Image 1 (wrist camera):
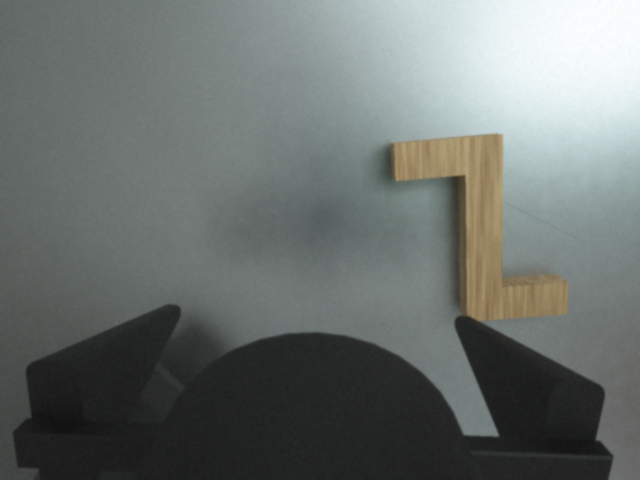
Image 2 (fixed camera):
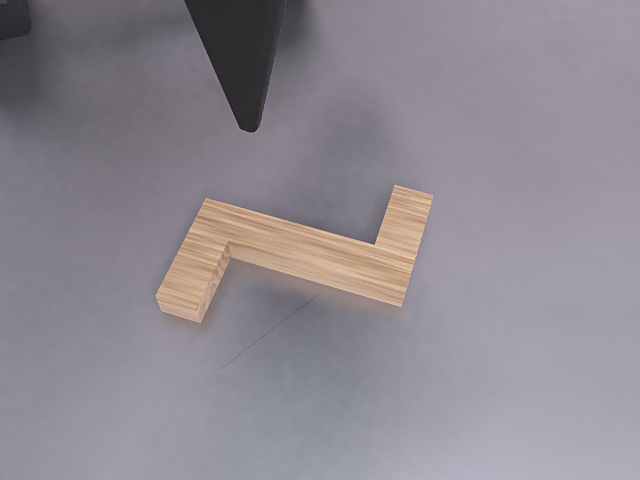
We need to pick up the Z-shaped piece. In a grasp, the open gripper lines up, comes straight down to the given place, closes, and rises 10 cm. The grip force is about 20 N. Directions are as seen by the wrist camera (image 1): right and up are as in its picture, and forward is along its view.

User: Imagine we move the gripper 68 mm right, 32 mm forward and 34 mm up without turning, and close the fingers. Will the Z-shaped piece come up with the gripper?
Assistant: Yes

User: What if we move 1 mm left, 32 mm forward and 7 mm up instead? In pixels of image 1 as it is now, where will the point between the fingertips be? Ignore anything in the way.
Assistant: [316, 288]

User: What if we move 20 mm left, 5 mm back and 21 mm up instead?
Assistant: [263, 261]

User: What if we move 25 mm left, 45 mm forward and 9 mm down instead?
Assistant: [265, 319]

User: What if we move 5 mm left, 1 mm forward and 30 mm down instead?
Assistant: [304, 395]
